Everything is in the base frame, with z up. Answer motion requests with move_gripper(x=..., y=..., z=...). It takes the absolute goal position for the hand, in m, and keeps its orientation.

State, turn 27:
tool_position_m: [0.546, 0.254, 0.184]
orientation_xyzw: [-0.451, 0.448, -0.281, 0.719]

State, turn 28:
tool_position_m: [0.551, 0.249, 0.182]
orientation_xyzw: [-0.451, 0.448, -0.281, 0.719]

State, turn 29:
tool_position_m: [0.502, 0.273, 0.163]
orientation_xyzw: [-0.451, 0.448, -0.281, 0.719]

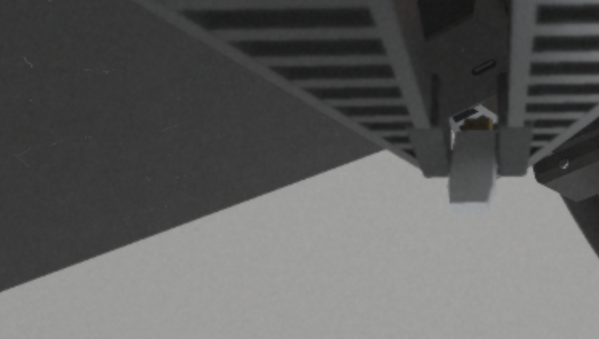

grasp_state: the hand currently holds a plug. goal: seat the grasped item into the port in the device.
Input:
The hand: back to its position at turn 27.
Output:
move_gripper(x=0.546, y=0.254, z=0.184)
